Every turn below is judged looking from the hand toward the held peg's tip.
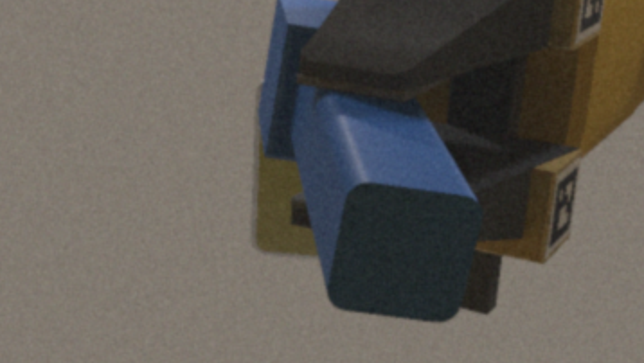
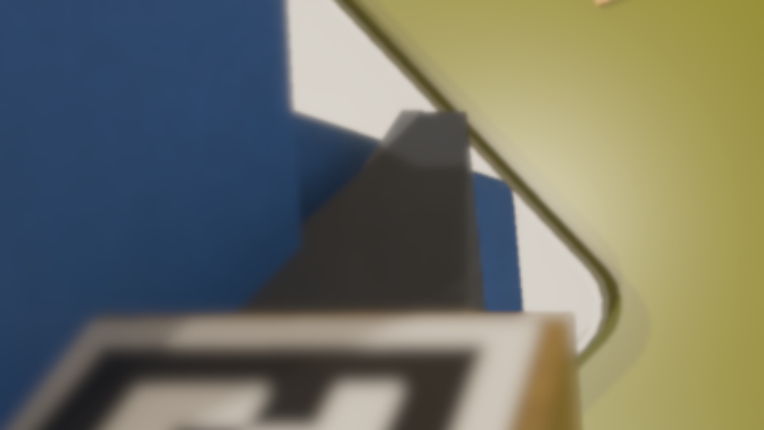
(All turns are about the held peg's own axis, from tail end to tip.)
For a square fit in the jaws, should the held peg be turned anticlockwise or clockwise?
Clockwise
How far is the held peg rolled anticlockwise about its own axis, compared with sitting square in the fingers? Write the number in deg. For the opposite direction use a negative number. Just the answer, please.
+7
